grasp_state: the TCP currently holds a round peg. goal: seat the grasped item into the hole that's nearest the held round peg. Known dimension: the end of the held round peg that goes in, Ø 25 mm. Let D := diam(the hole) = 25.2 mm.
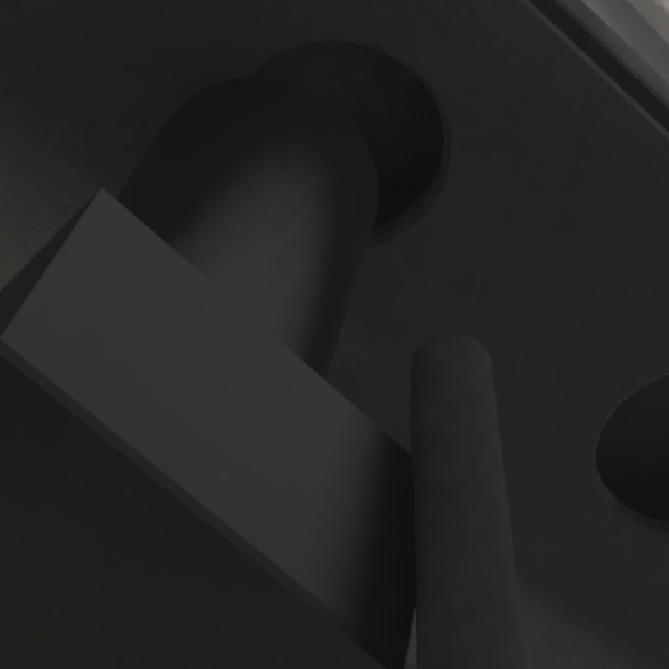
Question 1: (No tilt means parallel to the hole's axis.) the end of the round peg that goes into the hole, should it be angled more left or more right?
left

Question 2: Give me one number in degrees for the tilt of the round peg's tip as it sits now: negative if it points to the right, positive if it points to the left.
-8°

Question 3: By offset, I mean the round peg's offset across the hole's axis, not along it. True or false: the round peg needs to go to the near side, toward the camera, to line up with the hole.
True

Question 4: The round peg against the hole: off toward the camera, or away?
away

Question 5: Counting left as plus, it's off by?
7.2 mm
